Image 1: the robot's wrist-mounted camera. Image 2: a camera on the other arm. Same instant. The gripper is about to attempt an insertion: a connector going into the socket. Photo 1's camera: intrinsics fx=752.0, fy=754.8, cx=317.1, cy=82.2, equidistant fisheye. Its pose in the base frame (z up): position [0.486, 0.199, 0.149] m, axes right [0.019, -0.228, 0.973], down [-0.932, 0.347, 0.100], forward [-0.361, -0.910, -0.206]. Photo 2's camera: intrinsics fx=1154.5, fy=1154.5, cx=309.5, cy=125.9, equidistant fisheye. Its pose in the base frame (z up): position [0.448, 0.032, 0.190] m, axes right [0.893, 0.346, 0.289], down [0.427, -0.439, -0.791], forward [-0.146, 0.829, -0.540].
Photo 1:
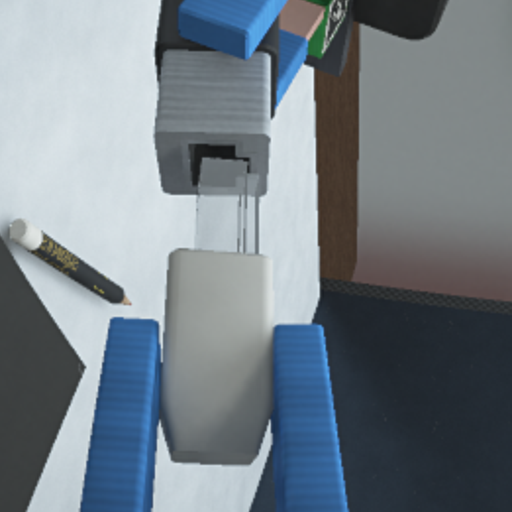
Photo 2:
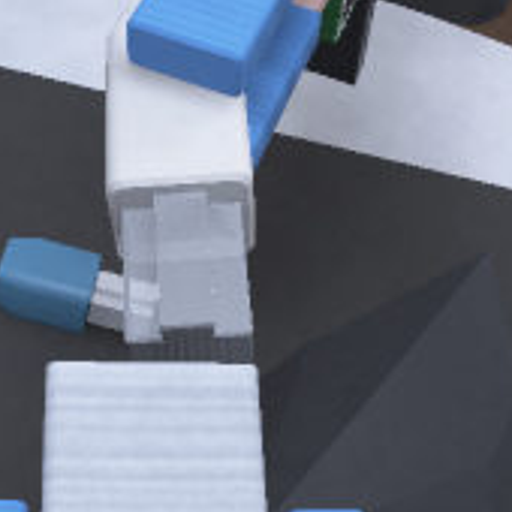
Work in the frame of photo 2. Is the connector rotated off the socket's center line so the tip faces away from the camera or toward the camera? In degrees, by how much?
0°
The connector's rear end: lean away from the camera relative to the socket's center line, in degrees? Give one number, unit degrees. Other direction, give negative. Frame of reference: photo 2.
0
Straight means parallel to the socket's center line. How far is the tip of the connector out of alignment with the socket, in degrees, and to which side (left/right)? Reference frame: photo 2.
2 degrees, right
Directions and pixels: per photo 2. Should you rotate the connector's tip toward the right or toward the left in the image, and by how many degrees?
Toward the left, 2°
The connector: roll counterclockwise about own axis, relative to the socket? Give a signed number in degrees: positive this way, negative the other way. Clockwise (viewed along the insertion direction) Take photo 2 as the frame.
-6
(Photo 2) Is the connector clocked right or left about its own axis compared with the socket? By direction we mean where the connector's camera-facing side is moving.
Left
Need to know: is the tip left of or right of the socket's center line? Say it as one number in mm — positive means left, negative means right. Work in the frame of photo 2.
-3.9
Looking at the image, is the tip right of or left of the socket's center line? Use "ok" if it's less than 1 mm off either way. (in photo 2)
Right
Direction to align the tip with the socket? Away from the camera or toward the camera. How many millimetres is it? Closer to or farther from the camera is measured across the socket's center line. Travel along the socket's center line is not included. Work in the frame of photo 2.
Away, 1.4 mm
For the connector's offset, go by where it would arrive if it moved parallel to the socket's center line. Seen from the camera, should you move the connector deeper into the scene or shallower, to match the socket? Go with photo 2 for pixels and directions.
Deeper
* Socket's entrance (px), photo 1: [213, 166]
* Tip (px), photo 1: [221, 178]
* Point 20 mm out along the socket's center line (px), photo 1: [208, 282]
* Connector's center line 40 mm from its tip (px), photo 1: [213, 446]
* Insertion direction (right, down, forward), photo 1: [-0.04, -0.77, 0.63]
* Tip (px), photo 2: [191, 355]
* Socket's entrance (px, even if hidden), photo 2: [150, 407]
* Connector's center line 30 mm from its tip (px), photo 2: [177, 109]
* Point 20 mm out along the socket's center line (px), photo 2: [149, 227]
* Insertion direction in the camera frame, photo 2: [0.08, 0.77, -0.63]
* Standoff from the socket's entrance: 4.6 mm
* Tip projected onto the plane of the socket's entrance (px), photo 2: [192, 400]
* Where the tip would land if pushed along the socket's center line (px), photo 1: [222, 152]
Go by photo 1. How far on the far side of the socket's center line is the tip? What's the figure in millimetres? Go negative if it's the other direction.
-3.9
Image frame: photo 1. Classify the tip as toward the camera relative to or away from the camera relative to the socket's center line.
Toward
